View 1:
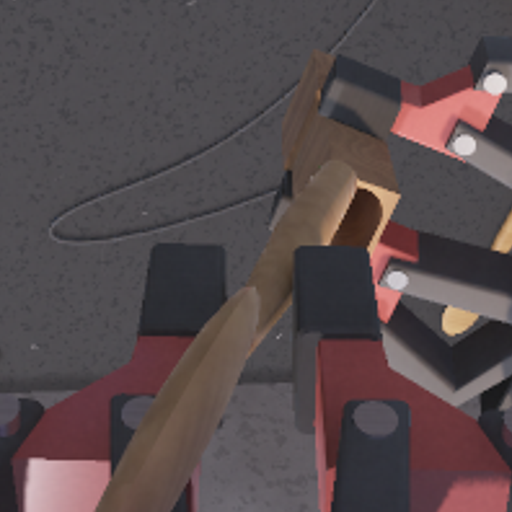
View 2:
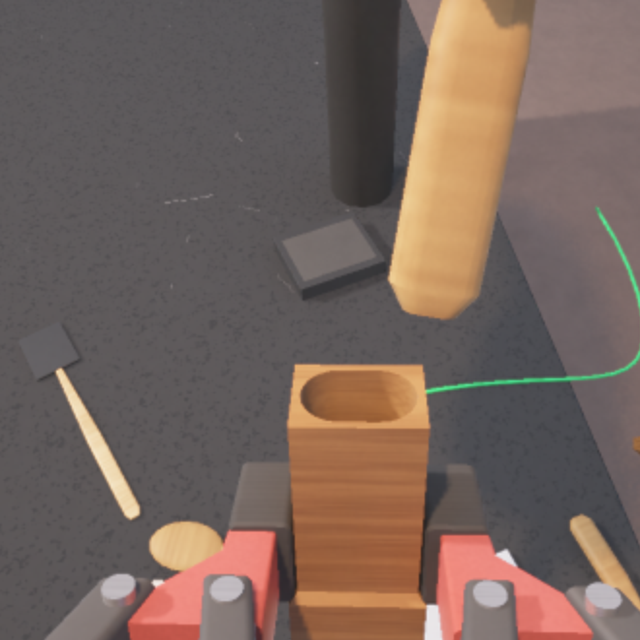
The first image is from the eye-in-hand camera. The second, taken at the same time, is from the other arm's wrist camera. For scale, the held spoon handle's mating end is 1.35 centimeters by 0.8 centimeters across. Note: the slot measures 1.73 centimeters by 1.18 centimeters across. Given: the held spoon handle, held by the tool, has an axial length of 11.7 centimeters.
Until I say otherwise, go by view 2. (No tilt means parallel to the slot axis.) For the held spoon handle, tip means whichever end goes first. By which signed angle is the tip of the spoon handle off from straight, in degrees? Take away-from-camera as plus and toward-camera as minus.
-18°
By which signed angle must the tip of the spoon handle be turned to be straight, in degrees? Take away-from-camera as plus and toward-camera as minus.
+18°
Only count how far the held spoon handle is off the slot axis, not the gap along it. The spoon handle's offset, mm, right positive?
10.0 mm
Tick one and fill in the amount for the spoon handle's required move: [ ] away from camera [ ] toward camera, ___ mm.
Toward camera, 8.8 mm
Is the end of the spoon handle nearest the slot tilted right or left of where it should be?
left
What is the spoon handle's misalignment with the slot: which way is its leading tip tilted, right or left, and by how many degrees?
Left, 8 degrees
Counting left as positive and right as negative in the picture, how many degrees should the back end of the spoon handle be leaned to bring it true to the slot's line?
8°
